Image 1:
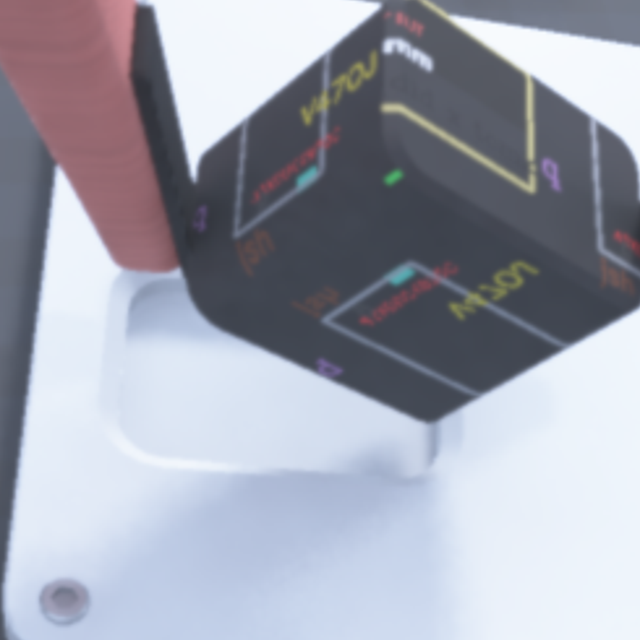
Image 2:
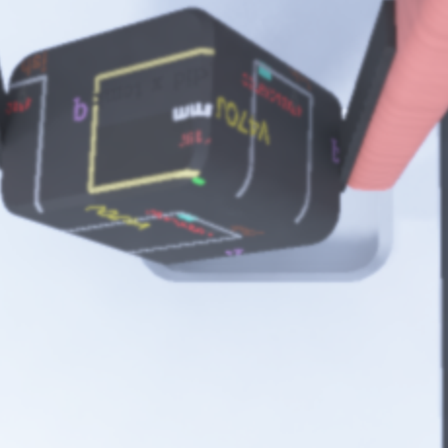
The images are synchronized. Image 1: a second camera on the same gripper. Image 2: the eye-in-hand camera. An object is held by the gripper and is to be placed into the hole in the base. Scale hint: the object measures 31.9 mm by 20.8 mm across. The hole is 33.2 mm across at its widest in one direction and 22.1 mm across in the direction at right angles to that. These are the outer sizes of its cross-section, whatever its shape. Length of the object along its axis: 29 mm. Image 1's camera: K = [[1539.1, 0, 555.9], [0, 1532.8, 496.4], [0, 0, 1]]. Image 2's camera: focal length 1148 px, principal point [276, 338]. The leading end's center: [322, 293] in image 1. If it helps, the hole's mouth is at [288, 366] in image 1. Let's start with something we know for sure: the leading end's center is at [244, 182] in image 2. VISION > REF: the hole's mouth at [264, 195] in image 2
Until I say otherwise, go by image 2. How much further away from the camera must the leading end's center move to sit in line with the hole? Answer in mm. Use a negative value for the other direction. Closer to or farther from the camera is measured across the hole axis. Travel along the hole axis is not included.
+1.2

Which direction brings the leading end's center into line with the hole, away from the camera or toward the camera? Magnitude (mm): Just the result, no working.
Away, 1.2 mm

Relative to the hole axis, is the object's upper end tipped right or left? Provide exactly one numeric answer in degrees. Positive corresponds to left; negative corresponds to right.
+29

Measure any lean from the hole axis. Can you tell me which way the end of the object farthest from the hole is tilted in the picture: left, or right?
Left

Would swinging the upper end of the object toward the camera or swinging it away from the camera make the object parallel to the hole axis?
Toward

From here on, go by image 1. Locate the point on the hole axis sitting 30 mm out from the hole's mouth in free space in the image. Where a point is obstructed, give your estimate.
[329, 188]

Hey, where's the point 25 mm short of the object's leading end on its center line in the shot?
[497, 174]

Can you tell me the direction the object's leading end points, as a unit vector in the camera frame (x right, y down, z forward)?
[-0.72, 0.34, 0.61]

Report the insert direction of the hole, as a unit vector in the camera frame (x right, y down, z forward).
[-0.27, 0.45, 0.85]

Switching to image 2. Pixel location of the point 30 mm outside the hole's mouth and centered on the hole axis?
[246, 119]

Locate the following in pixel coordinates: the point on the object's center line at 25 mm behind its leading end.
[119, 124]

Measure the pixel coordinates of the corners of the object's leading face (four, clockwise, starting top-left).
[161, 134], [341, 95], [337, 236], [154, 261]

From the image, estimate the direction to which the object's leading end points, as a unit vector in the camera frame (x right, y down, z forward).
[0.56, 0.16, 0.81]

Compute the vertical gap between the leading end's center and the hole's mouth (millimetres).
11.5 mm

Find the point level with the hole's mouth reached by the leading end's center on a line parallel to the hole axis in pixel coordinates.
[251, 206]

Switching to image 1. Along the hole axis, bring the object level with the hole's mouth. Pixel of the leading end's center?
[306, 354]

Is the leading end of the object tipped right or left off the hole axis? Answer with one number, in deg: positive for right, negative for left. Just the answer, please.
-30

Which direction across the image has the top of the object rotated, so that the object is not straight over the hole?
Right
